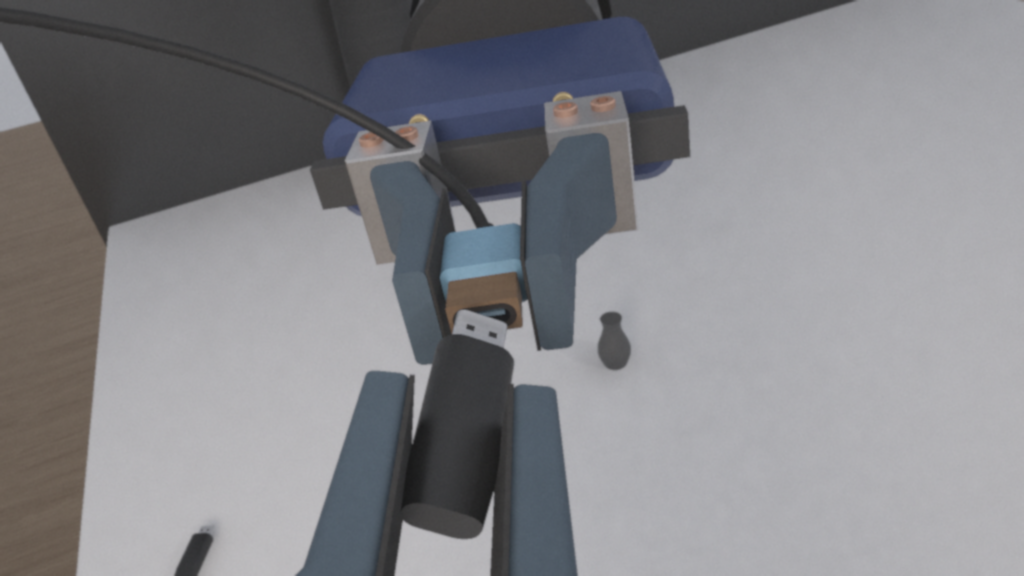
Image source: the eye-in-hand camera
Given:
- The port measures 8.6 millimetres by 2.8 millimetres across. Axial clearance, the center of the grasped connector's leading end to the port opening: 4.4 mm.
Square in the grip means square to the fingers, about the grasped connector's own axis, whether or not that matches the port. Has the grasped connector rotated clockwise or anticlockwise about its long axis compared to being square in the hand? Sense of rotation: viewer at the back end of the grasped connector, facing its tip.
Clockwise

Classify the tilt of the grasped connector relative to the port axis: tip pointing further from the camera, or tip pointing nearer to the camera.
Nearer

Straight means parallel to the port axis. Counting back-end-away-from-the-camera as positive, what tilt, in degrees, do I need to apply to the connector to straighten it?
-14 degrees

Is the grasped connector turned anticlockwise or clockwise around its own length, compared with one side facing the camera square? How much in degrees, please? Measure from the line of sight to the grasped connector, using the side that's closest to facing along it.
Clockwise, 11°

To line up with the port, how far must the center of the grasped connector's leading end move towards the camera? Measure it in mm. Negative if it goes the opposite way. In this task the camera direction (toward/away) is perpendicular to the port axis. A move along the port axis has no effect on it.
-2.7

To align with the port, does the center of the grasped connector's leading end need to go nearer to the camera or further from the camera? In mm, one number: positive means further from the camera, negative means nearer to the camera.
2.7

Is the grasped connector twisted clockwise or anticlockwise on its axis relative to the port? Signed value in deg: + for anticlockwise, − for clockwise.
-30
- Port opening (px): [484, 317]
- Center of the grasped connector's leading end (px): [482, 319]
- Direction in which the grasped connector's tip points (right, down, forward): [0.13, -0.72, 0.68]
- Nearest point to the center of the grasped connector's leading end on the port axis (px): [484, 333]
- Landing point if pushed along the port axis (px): [483, 304]
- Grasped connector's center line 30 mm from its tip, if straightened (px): [478, 457]
